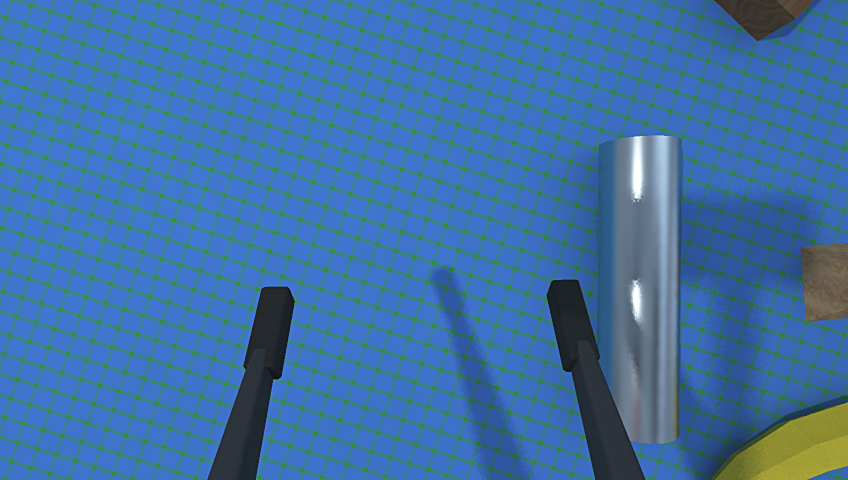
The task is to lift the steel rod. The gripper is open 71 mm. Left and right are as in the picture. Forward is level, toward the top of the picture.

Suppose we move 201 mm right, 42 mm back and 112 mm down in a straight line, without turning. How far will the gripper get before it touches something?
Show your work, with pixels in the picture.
Path of the gripper's tip: (420, 290) to (806, 345)
Height above the table: 116 mm to 4 mm
After 160 mm, a finger hits the steel rod at (646, 341).
Answer: About 160 mm
